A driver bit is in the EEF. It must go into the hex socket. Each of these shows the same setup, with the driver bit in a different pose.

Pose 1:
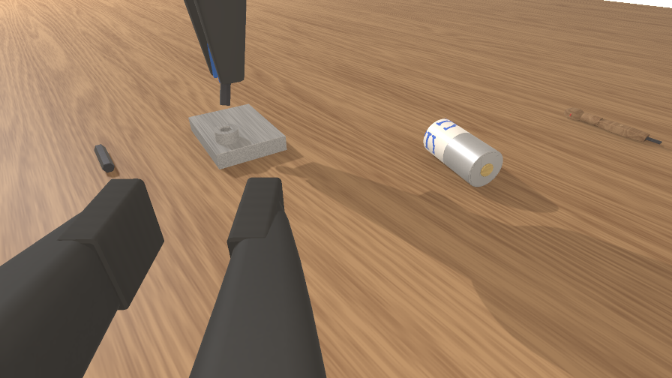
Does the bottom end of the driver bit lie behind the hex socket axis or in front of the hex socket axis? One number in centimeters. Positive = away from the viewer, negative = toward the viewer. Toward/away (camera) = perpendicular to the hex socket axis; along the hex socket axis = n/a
1.00

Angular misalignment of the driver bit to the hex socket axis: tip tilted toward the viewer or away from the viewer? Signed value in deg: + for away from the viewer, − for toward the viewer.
-22

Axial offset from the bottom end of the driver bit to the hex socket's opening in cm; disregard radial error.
1.32 cm

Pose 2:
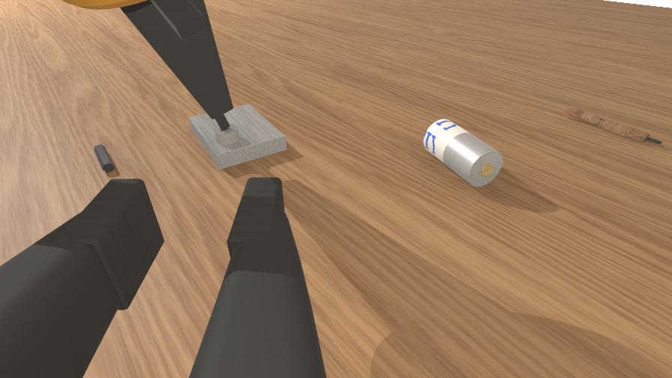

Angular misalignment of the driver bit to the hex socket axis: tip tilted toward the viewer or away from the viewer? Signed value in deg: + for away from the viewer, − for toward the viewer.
15

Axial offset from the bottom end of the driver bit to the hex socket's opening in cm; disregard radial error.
0.13 cm

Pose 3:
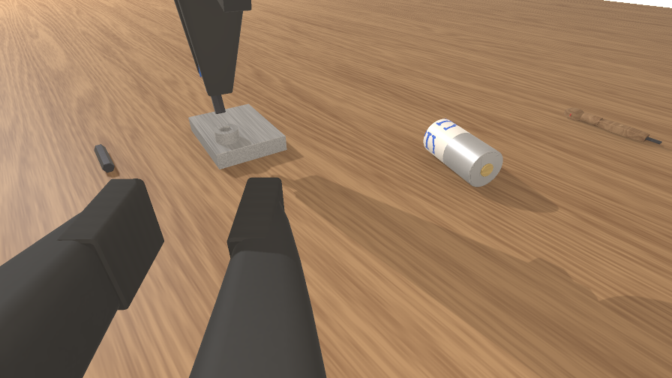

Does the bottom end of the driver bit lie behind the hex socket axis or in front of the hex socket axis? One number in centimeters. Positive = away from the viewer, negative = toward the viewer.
-0.12

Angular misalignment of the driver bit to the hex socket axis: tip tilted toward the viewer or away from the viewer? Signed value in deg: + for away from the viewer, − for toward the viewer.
-21

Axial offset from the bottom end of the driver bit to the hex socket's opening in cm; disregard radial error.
1.24 cm

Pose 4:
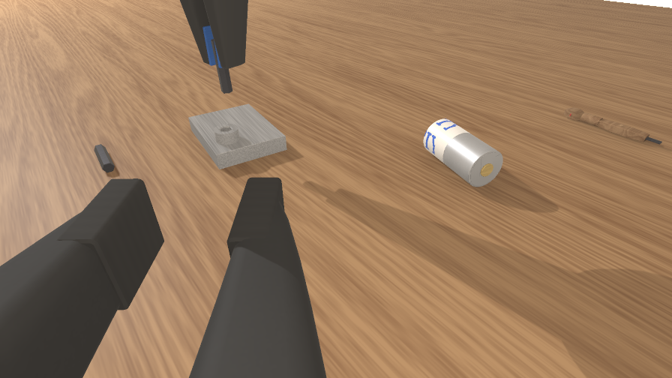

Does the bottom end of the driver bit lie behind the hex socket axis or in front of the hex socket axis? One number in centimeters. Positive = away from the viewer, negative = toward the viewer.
0.30

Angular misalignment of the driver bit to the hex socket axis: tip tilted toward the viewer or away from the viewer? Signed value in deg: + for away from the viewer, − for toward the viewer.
2

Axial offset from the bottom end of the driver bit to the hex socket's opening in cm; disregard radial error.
2.53 cm

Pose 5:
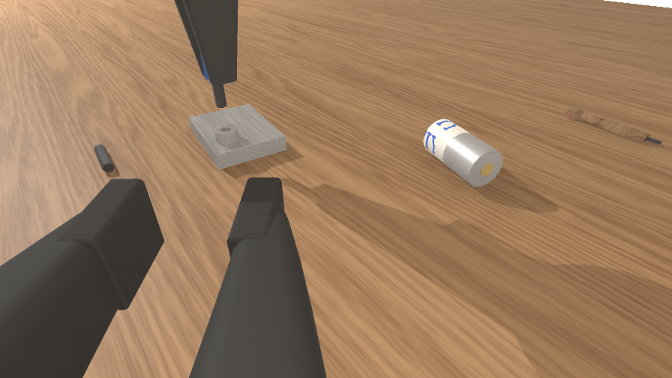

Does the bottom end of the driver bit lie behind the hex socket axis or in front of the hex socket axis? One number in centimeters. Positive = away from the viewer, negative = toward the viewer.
0.00

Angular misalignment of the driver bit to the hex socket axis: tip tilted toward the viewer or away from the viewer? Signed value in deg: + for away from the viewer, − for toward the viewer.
0

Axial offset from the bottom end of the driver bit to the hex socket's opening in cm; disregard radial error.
1.68 cm

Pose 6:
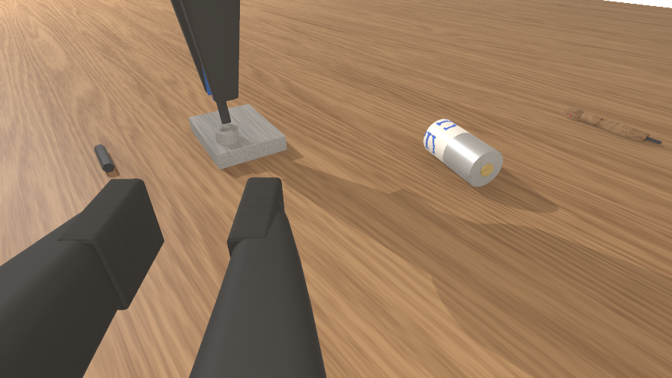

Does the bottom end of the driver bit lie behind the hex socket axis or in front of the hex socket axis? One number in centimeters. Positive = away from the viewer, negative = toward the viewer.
0.44

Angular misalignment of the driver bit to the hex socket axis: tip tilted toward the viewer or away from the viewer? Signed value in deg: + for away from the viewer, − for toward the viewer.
-18

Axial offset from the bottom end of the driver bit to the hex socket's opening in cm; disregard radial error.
0.23 cm

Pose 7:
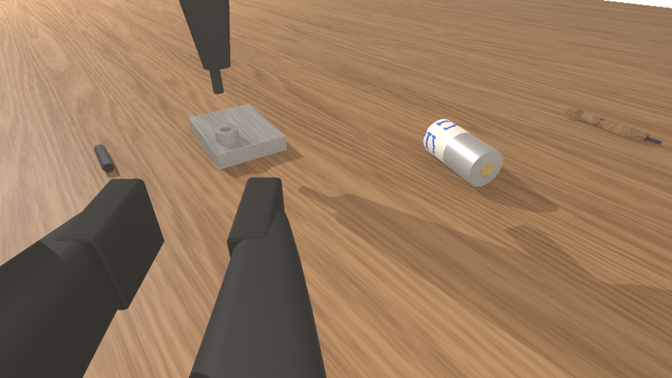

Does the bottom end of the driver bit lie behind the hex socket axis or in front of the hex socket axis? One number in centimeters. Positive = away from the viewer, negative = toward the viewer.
0.00

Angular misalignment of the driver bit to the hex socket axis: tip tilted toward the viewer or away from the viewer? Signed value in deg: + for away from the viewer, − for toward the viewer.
0

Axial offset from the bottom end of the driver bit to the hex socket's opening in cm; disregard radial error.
2.66 cm

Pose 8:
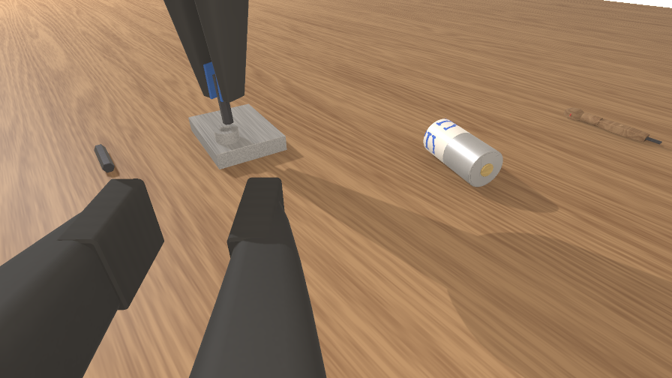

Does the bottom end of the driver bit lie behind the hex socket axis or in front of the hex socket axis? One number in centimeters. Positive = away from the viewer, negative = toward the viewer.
0.28

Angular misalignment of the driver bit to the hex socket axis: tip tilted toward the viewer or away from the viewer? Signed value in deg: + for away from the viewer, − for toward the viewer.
-6

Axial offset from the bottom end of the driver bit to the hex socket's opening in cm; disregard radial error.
0.27 cm
